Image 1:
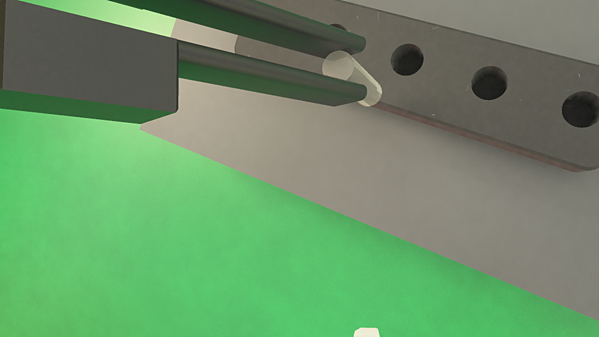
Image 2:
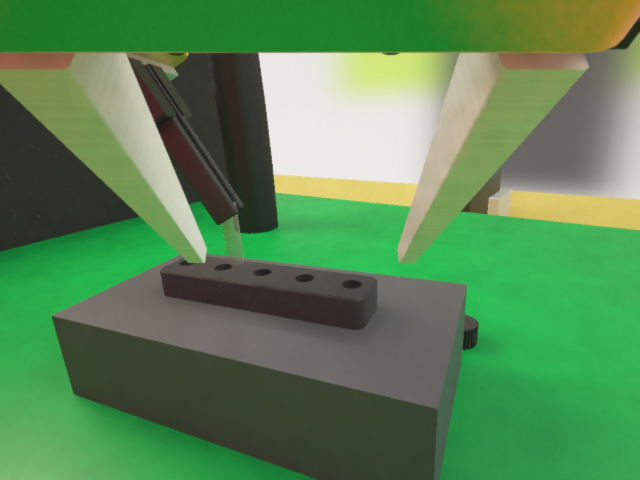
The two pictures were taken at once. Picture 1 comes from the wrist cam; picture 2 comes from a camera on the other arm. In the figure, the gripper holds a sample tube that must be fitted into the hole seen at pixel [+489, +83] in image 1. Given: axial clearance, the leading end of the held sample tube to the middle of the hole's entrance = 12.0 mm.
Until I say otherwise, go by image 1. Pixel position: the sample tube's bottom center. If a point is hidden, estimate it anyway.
[369, 93]
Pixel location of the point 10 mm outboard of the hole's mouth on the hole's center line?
[490, 76]
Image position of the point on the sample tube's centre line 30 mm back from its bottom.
[342, 71]
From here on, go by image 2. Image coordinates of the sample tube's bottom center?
[236, 262]
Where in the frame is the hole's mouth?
[304, 278]
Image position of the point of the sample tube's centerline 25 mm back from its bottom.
[229, 220]
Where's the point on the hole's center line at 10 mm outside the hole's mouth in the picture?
[303, 262]
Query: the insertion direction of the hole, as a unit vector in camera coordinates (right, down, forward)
[0.05, 0.95, 0.32]
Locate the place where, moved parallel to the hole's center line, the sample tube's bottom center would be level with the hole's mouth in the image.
[239, 281]
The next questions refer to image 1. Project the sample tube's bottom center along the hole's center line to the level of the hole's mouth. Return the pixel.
[375, 100]
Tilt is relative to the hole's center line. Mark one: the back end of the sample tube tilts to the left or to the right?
left
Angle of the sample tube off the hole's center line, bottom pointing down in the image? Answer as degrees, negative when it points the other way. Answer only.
2
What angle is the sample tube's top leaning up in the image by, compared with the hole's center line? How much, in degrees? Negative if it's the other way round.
2
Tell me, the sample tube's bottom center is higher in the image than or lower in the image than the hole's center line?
Lower
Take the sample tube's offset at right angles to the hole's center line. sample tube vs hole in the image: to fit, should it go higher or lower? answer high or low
high
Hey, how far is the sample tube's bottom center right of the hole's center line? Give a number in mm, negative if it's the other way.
-38.4
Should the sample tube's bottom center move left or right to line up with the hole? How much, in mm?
Right, 38.4 mm
